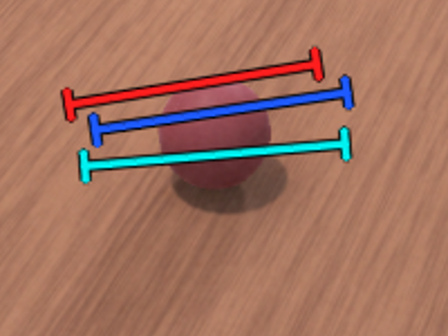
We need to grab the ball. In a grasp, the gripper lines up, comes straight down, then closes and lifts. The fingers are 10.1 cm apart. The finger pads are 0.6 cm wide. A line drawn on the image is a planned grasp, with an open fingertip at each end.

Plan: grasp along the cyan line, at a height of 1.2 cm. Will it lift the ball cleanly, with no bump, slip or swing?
Yes
